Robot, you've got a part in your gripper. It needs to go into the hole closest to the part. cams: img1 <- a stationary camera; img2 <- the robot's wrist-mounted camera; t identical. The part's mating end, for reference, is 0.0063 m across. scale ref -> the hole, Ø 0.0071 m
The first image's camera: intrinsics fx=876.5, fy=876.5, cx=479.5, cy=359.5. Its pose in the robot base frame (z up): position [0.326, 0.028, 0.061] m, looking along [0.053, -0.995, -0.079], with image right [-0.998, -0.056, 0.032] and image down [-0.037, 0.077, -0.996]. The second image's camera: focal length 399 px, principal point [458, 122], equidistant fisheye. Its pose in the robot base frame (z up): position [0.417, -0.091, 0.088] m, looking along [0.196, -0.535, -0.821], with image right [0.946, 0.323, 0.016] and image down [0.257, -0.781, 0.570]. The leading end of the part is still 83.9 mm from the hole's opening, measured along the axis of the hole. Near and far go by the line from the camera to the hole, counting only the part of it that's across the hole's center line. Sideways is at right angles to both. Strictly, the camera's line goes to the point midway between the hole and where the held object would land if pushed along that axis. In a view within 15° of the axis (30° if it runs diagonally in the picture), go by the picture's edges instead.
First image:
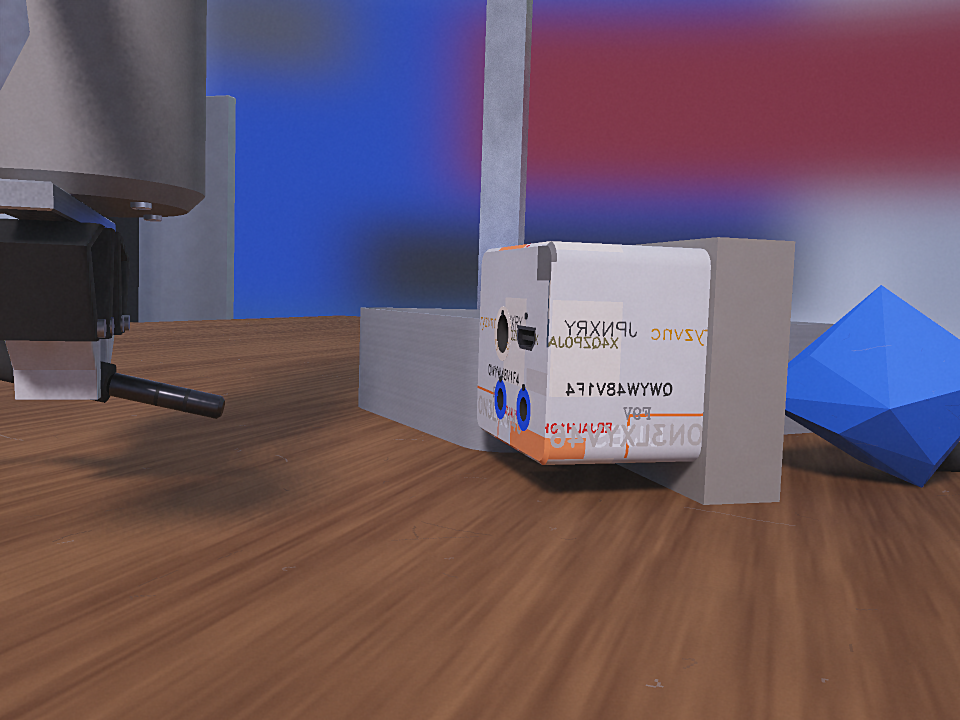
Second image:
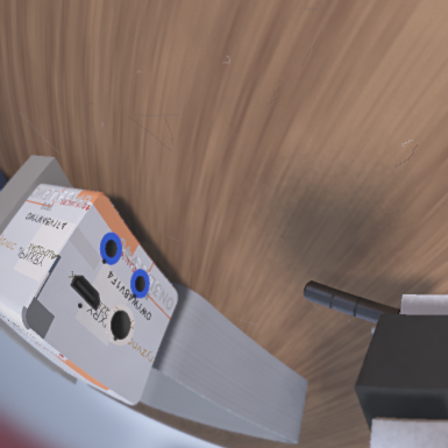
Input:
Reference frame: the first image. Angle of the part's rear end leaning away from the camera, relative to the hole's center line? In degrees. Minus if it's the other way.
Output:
7
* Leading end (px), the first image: [222, 408]
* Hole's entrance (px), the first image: [523, 409]
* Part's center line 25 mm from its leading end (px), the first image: [128, 387]
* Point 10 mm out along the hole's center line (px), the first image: [490, 409]
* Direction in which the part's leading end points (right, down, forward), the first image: [0.96, 0.23, 0.13]
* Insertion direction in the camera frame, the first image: [0.96, 0.01, 0.27]
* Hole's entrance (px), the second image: [111, 248]
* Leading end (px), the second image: [306, 288]
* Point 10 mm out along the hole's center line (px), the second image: [127, 252]
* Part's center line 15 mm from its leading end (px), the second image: [351, 304]
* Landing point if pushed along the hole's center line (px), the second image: [118, 257]
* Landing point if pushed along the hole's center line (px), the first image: [517, 406]
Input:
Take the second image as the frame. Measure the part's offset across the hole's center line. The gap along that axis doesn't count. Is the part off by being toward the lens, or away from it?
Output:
Away from the lens, 4.4 mm.
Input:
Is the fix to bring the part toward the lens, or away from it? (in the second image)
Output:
Toward the lens, 4.4 mm.
